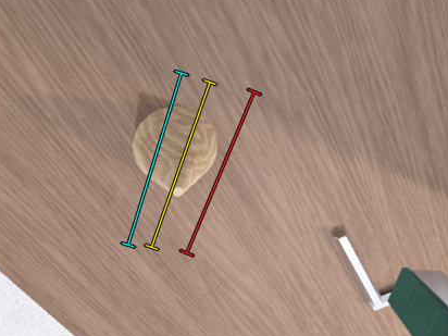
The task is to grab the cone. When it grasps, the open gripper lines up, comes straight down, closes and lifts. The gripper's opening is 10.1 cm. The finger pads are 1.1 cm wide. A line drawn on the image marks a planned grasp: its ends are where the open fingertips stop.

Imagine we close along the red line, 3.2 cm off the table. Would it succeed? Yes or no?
No
